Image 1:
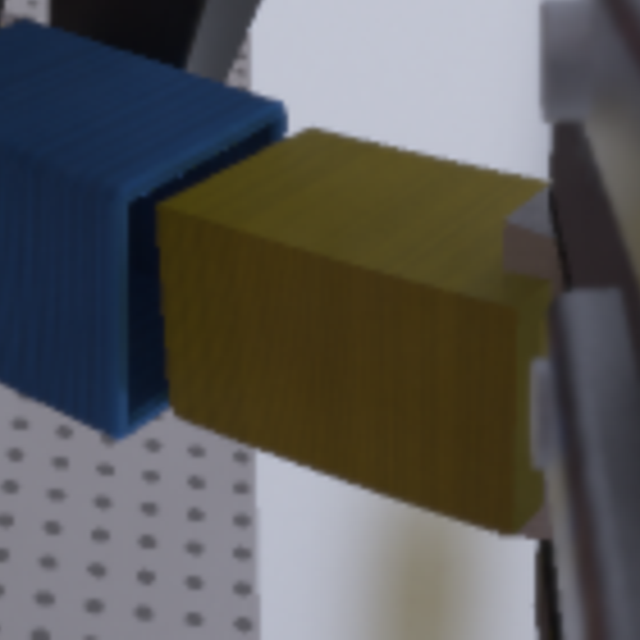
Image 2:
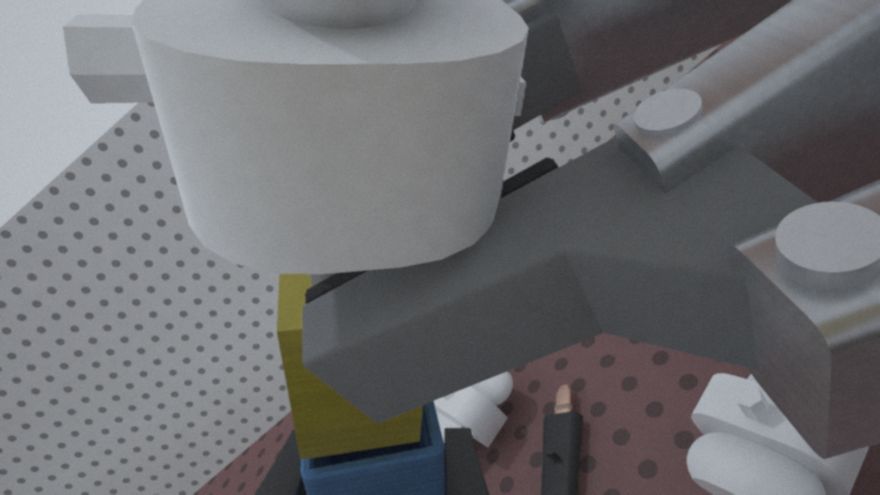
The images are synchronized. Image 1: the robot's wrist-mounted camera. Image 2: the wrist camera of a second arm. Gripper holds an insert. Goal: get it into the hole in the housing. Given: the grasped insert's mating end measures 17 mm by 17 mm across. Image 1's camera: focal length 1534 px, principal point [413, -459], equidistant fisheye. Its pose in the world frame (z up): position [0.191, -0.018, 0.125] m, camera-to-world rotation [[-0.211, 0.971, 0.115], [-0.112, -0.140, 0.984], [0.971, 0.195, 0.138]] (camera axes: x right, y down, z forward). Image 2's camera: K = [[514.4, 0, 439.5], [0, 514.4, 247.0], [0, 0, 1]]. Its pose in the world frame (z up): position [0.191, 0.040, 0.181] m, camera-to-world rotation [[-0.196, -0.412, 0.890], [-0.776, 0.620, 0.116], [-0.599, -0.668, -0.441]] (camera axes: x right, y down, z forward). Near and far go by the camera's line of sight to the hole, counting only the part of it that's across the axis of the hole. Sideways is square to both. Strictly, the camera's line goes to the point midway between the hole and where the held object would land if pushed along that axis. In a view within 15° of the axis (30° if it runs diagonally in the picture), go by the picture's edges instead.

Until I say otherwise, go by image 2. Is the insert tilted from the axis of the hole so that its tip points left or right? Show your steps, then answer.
Tip at [356, 403]
50 mm back along its center line: [340, 94]
If it were straight, that would be at [305, 82]
The difference has a component of 32.4 px right
At about 10.24 px/mm, that's 32.4 / 10.24 = 3.2 mm
Its rear end leans asin(3.2 / 50) = 4° that way, so its tip points left
Final answer: left
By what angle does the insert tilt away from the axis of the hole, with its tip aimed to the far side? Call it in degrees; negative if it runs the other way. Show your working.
Tip at [356, 403]
50 mm back along its center line: [340, 94]
If it were straight, that would be at [305, 82]
The difference has a component of 12.8 px to the near side
At about 3.04 px/mm, that's 12.8 / 3.04 = 4.2 mm
Its rear end leans asin(4.2 / 50) = 5° that way, so its tip points to the far side
Final answer: 5
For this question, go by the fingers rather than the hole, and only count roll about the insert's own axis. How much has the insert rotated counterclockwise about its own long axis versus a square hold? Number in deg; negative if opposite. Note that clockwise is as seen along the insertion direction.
1
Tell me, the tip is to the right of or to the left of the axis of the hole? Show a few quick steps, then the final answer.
Tip at [356, 403], hole at [368, 406]
Gap along the axis ≈ 1.3 mm
Pushed straight in, it lands at [357, 408]
Its miss has a component of 11.3 px left
Scale that way ≈ 6.43 px/mm
Offset = 11.3 / 6.43 = 1.8 mm
Final answer: left
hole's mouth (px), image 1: [206, 270]
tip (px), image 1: [236, 266]
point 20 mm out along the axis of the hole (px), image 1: [459, 358]
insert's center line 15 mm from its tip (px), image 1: [415, 321]
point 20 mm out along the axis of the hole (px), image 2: [355, 311]
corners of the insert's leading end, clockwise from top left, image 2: [303, 368], [399, 357], [416, 441], [303, 459]
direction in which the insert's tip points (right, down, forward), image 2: [-0.07, 0.78, 0.62]
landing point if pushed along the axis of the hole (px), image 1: [220, 261]
